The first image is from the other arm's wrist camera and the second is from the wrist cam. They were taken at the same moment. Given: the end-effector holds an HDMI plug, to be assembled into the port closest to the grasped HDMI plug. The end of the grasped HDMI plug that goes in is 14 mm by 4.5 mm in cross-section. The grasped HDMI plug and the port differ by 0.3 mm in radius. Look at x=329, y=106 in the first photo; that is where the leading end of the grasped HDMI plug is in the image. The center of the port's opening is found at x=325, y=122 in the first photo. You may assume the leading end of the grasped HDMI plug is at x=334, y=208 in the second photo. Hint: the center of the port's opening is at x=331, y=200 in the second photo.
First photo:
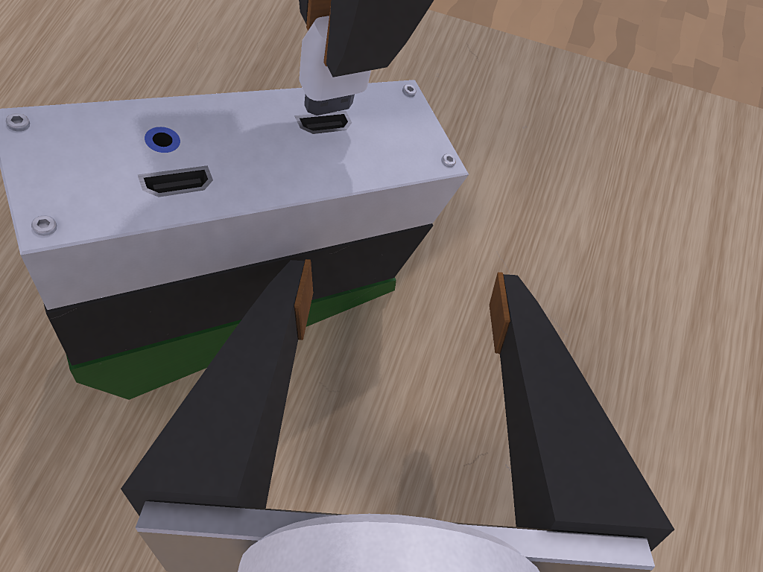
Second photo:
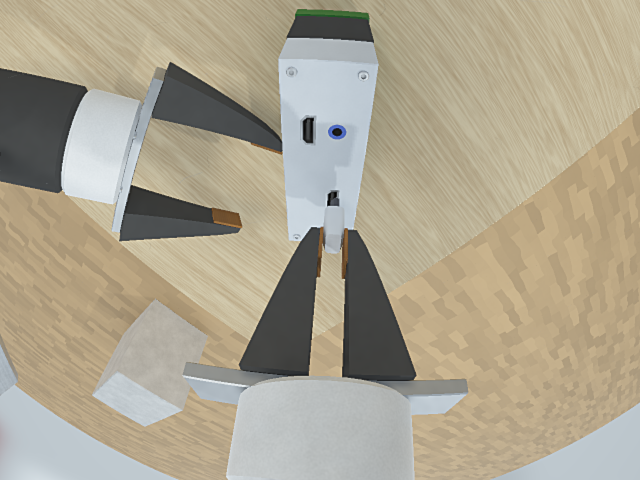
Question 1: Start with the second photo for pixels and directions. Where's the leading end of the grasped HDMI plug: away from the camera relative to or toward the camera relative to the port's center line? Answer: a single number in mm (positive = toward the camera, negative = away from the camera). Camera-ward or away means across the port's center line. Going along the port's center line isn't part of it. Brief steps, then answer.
The second photo: tip at x=334, y=208, port at x=331, y=200
The first photo: tip at x=329, y=106, port at x=325, y=122
Let g be the gap along the axis, d the offset away from the second photo's camera, and s the offset to the right in the second photo
s ≈ 1.6 mm
In the second photo it looks 3.9 mm out along the axis: 0.72 g + 0.69 d = 3.9
In the first photo it looks -0.2 mm across the axis (right is positive): 0.79 d - 0.61 s = -0.2
Solving: g = 4.5 mm, d = 1.0 mm
=> -1.0
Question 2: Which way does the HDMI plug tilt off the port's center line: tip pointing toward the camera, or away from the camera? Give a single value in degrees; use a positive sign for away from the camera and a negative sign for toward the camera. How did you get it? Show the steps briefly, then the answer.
If it were straight, the HDMI plug would be seen about 47° from end-on
It's seen about 39° from end-on
Its back end leans 47 - 39 = 8° toward the camera, so its tip points away from the camera
=> 8
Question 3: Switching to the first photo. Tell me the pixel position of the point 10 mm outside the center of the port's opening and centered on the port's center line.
x=333, y=97
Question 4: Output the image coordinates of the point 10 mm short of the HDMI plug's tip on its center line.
x=333, y=81
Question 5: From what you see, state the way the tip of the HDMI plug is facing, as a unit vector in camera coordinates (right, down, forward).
[-0.20, 0.40, 0.90]
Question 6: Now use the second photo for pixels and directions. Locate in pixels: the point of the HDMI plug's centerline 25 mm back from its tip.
x=333, y=240
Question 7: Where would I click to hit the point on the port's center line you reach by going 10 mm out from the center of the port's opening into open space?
x=331, y=214
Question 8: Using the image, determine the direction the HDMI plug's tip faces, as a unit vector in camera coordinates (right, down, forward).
[0.06, -0.69, 0.72]
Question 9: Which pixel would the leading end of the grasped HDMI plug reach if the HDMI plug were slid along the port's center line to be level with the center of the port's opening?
x=334, y=202
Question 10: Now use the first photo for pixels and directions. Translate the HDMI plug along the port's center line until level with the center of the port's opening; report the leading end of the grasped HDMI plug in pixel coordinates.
x=326, y=118
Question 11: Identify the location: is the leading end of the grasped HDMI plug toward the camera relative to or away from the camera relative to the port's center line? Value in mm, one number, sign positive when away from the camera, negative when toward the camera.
1.9
